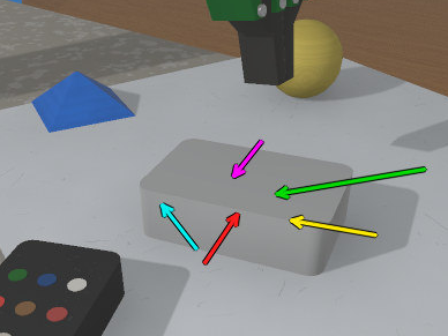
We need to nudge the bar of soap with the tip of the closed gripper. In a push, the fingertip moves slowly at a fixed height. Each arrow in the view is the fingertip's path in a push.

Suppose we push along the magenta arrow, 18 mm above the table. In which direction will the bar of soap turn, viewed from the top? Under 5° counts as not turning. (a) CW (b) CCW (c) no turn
b
